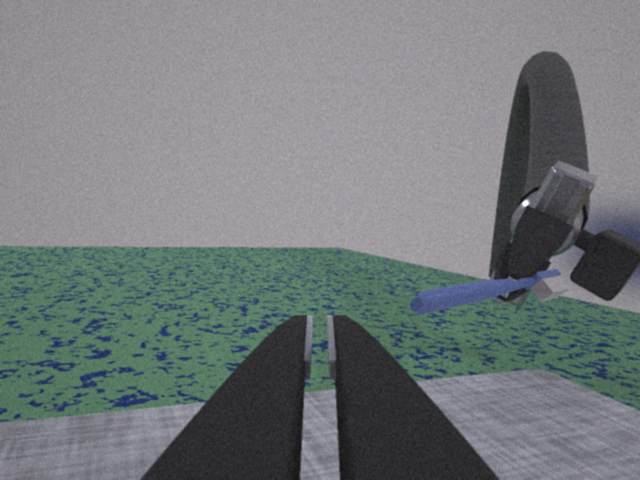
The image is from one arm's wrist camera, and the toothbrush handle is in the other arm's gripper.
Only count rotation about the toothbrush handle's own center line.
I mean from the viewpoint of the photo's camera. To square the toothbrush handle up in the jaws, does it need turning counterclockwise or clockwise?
counterclockwise
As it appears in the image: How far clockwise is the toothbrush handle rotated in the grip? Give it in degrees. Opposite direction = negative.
18
